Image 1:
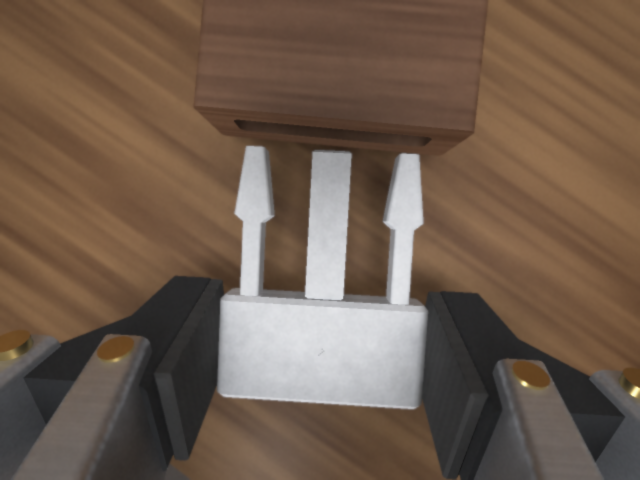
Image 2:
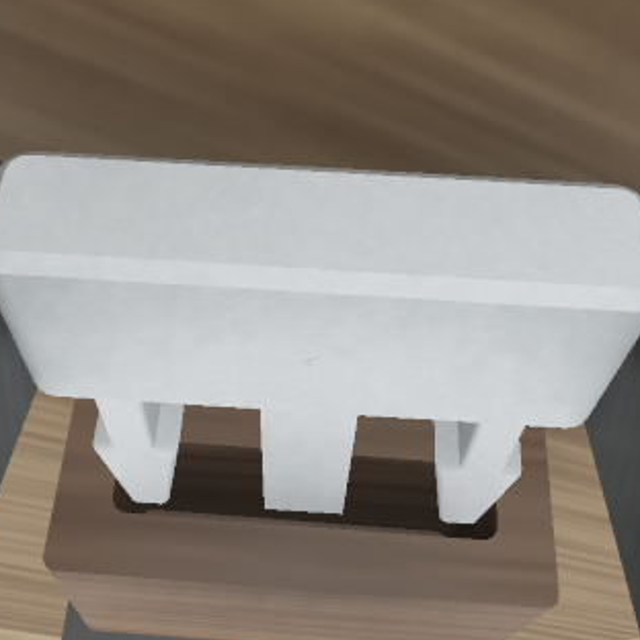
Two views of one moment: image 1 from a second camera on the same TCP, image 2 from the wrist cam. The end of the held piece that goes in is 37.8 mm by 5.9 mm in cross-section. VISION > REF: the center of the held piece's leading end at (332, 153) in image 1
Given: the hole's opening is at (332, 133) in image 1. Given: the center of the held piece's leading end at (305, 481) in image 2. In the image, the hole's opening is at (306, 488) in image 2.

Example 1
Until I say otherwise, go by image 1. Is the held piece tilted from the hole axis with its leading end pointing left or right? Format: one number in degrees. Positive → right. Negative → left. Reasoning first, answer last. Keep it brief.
Leading end at (332, 153)
50 mm back along its center line: (318, 392)
If it were straight, that would be at (308, 395)
The difference has a component of 10.5 px right
At about 4.79 px/mm, that's 10.5 / 4.79 = 2.2 mm
Its rear end leans asin(2.2 / 50) = 3° that way, so its leading end points left
Answer: -3

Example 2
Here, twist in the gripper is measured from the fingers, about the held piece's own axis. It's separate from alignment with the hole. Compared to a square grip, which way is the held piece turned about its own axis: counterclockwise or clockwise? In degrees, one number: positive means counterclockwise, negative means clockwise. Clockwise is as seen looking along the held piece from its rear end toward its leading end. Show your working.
Across its leading end, its midline runs from (248, 148) to (416, 157)
Square in the fingers, that would run from (248, 148) to (416, 157)
So it's rolled about 0°
Answer: 0

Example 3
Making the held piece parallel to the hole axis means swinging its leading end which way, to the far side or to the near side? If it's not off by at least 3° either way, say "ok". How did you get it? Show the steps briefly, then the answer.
If it were straight, the held piece would be seen about 77° from end-on
It's seen about 79° from end-on
Its rear end leans 79 - 77 = 2° to the far side, so its leading end points to the near side
Answer: ok
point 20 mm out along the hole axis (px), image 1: (322, 231)
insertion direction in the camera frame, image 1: [0.10, -0.99, -0.02]
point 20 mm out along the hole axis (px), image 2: (320, 426)
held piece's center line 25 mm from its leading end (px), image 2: (310, 382)
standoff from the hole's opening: 4.0 mm
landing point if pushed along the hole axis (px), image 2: (302, 492)
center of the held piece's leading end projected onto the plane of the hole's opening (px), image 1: (333, 133)

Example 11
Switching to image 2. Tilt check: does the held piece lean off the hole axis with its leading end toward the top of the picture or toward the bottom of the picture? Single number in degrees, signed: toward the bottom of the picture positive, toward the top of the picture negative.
2
